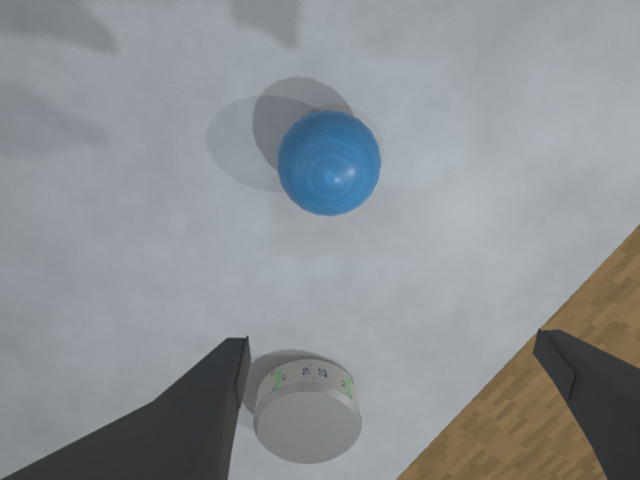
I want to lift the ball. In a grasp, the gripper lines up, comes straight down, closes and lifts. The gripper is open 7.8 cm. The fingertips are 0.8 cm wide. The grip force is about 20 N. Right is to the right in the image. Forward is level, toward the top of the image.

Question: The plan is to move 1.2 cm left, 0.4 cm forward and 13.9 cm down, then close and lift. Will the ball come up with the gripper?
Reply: Yes.

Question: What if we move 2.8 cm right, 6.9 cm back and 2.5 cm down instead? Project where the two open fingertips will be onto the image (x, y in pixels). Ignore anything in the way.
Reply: (341, 446) and (537, 442)

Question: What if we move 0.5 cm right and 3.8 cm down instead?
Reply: (281, 278) and (498, 272)
